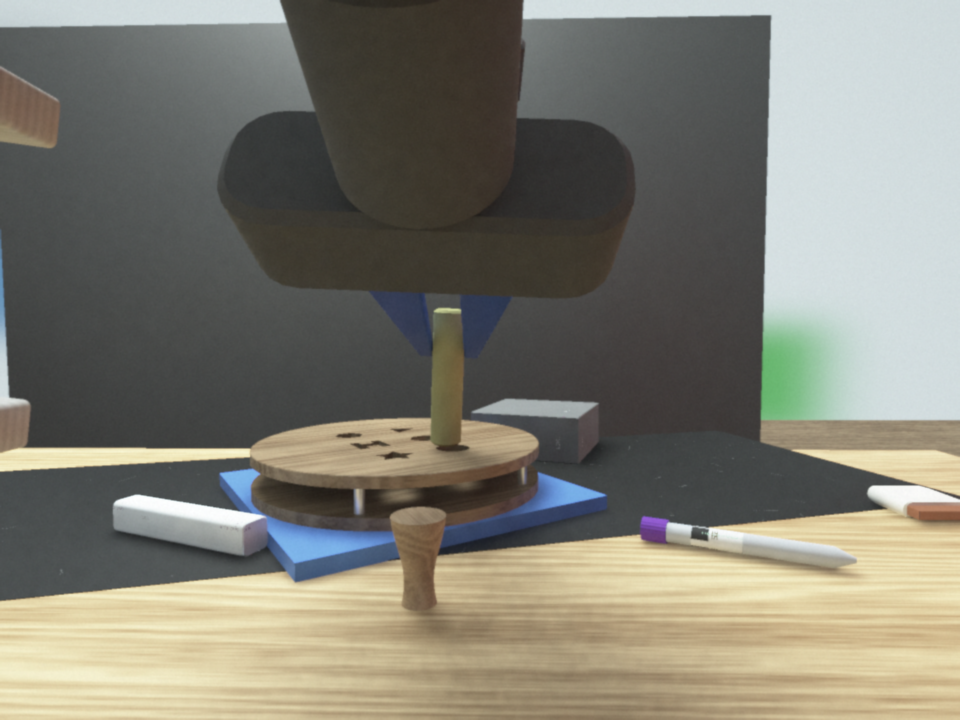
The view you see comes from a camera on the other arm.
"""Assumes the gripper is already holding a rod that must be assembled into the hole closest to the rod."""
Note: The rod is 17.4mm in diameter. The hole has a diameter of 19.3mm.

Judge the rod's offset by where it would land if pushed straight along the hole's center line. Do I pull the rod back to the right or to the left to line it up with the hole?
right

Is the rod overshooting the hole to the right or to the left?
left

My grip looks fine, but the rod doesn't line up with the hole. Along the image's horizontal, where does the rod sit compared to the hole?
To the left of it.

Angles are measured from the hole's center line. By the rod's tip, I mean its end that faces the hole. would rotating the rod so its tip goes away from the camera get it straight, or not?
no

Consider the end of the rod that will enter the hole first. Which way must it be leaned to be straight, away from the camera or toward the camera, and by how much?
Toward the camera, 4.8°

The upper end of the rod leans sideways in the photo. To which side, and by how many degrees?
Right, 2.1°

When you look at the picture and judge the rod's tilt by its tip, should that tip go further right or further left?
The tip should go further right.

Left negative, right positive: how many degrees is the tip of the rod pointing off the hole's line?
-2.1°
